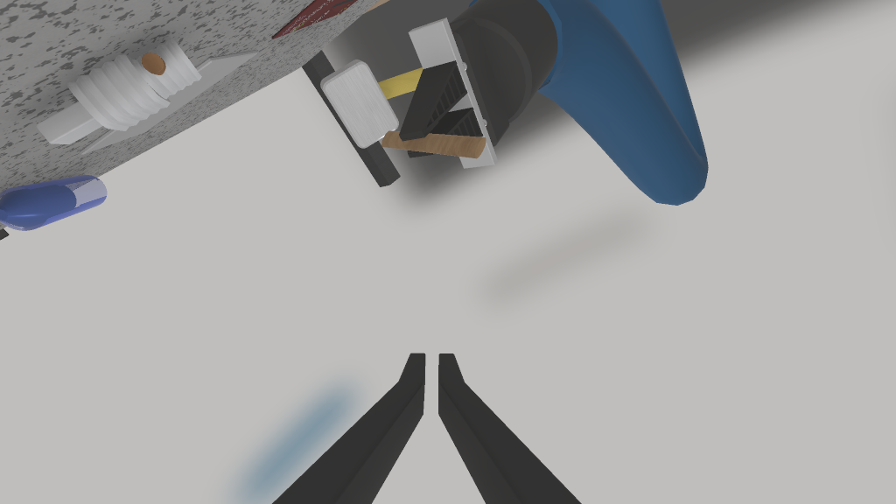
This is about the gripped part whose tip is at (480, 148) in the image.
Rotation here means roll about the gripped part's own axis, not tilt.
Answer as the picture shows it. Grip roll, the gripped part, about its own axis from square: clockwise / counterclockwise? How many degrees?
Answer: counterclockwise, 29 degrees
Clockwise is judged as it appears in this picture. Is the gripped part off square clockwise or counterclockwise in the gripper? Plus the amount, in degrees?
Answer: counterclockwise, 29 degrees
